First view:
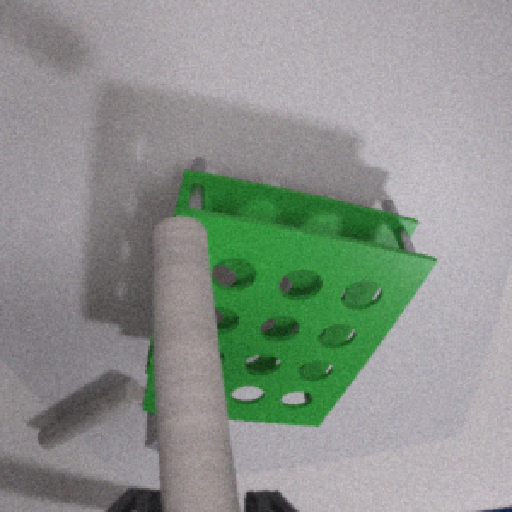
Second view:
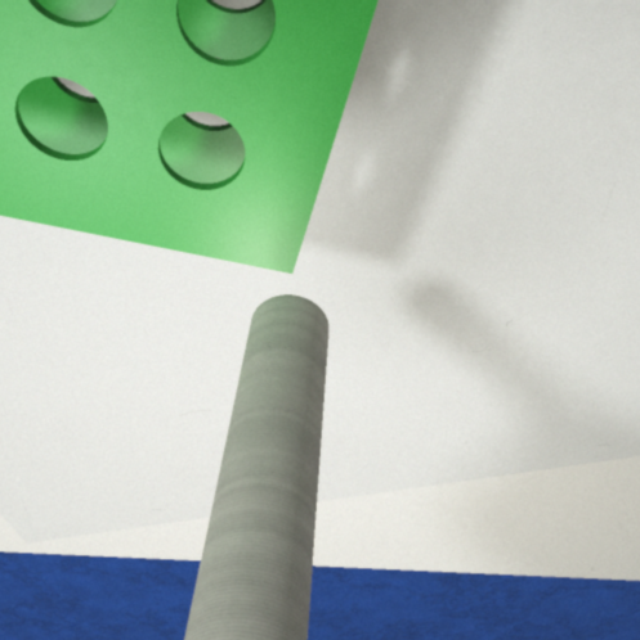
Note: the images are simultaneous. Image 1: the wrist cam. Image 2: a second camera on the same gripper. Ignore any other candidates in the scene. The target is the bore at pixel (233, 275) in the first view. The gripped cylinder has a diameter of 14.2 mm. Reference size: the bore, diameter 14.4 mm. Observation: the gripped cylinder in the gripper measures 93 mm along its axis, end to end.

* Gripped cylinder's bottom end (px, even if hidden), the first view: (178, 232)
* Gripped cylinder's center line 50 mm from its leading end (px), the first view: (191, 411)
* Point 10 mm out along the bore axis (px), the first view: (234, 297)
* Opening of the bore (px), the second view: (202, 152)
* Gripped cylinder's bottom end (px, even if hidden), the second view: (290, 323)
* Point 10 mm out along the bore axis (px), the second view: (196, 185)
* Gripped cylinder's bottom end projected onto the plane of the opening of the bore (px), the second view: (290, 281)
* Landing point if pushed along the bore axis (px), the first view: (181, 205)
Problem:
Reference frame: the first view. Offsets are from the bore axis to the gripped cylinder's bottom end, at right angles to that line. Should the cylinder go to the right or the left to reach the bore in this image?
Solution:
The right
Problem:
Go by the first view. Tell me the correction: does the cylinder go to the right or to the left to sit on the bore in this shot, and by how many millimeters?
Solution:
To the right, 16 millimeters
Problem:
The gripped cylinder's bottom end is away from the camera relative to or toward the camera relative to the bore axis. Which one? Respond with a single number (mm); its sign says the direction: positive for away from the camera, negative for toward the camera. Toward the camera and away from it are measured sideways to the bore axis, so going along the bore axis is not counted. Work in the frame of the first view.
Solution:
-27
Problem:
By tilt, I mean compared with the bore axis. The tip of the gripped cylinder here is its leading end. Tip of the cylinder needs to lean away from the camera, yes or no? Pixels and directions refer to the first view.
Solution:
Yes
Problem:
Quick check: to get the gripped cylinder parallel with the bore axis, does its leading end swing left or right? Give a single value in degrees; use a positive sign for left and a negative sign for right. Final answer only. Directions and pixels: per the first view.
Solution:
-5
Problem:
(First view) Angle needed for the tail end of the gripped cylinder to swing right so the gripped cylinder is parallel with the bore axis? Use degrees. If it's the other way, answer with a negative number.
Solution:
-5
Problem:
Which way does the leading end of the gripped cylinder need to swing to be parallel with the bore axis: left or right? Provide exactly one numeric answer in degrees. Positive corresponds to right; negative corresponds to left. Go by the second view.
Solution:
-5
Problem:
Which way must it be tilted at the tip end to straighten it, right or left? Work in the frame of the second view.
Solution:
left
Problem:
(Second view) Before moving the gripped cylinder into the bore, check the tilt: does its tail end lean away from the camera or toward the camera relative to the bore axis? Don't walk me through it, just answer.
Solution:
Toward
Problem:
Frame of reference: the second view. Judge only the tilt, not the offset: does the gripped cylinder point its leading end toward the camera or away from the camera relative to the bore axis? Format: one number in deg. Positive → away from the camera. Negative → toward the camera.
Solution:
6
